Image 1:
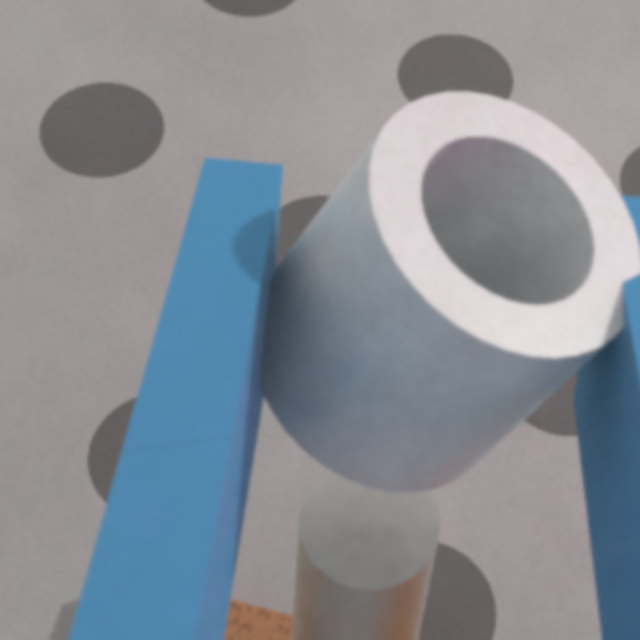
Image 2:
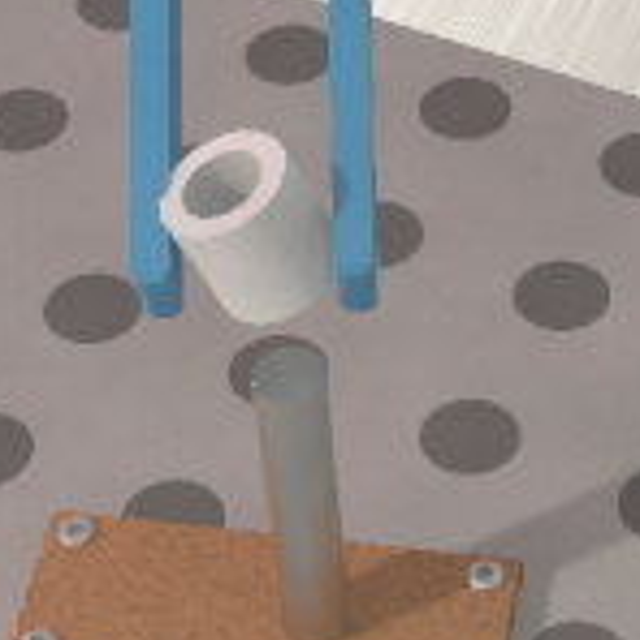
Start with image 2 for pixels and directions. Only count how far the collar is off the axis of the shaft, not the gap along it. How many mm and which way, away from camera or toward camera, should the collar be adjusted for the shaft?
1 mm away from the camera.
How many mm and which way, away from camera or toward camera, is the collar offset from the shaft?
1 mm toward the camera.
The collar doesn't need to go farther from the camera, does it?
Yes, it does.
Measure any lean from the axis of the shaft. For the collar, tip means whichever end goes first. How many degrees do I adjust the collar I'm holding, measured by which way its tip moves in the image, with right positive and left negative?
-21.8°
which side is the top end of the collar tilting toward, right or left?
left
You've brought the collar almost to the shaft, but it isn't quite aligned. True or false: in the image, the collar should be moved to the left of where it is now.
True
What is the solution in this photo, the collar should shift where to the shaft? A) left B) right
A
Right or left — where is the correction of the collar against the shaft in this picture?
Left
